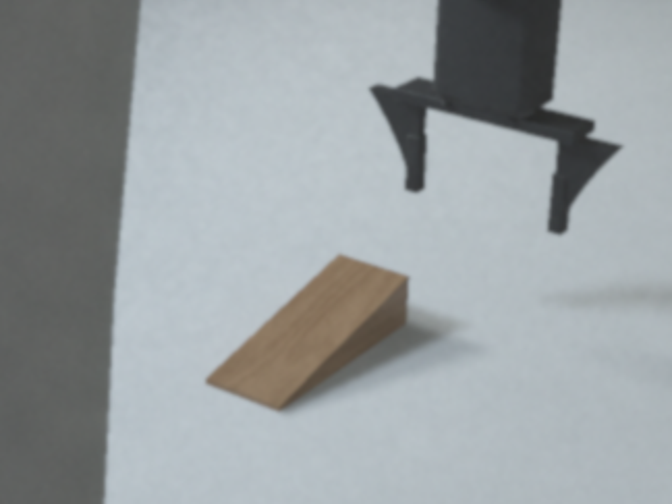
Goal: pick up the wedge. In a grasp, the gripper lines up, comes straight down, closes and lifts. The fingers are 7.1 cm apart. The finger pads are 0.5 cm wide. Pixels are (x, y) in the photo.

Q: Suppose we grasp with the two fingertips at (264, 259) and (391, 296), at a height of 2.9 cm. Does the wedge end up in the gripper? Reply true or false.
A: false
